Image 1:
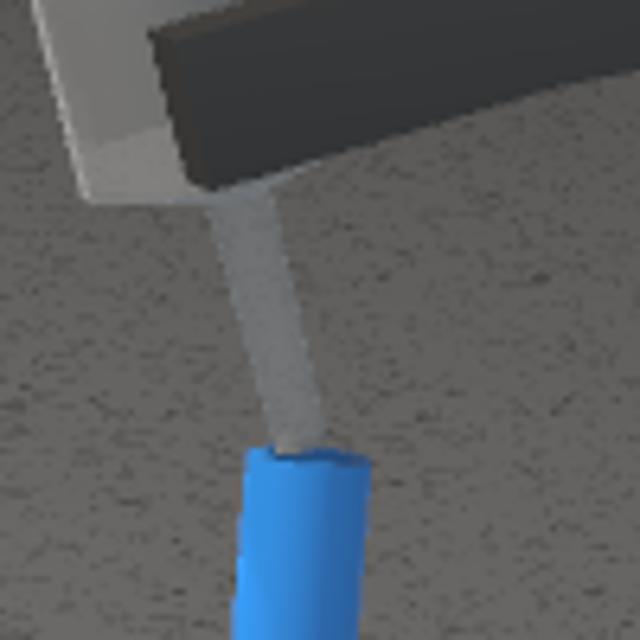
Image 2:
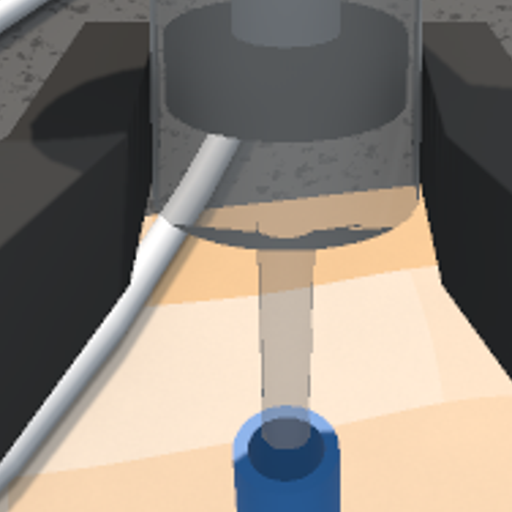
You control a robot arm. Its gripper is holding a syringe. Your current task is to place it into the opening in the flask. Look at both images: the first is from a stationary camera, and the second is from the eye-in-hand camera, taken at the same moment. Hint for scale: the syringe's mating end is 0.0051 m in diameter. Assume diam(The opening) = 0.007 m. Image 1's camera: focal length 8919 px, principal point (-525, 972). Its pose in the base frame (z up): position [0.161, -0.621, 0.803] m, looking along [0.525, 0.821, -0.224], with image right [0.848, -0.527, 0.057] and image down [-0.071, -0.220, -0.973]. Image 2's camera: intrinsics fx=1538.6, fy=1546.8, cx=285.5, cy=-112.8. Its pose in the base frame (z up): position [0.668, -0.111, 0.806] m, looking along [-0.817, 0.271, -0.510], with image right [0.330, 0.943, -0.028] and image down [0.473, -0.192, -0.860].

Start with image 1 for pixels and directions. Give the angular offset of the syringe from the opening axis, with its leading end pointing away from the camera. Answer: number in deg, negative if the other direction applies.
+5
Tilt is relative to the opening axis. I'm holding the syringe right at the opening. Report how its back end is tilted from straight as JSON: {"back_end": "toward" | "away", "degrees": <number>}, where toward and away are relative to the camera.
{"back_end": "toward", "degrees": 5}
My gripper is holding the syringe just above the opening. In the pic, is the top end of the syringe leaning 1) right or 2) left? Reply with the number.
2
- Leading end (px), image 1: (302, 446)
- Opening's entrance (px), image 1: (309, 456)
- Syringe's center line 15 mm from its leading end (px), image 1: (255, 260)
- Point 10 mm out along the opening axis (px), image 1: (319, 327)
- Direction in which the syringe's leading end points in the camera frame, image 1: [0.26, 0.93, 0.26]
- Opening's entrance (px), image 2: (286, 448)
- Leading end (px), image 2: (286, 436)
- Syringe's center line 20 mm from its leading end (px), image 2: (286, 228)
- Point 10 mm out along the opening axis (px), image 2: (282, 370)
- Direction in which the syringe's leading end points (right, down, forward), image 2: [0.00, 0.98, 0.21]
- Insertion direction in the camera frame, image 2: [0.03, 0.86, 0.51]
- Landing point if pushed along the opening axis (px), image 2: (286, 442)
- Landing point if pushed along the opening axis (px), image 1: (301, 456)
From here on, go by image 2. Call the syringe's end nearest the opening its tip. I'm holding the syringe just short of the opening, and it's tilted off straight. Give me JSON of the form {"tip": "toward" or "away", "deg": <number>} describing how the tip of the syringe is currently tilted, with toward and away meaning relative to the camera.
{"tip": "toward", "deg": 19}
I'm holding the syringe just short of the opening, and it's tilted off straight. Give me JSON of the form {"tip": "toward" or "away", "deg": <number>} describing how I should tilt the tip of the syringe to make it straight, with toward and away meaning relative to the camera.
{"tip": "away", "deg": 19}
